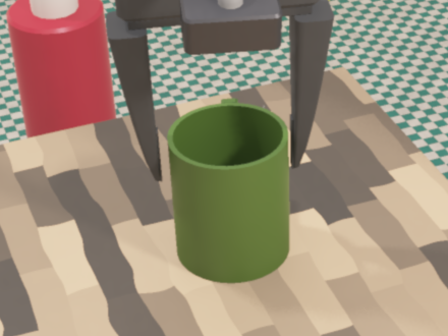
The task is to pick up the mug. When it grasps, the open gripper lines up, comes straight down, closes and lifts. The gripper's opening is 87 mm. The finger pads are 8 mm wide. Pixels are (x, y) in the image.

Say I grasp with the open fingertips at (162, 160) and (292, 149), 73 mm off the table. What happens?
It's held firmly, and lifts cleanly.
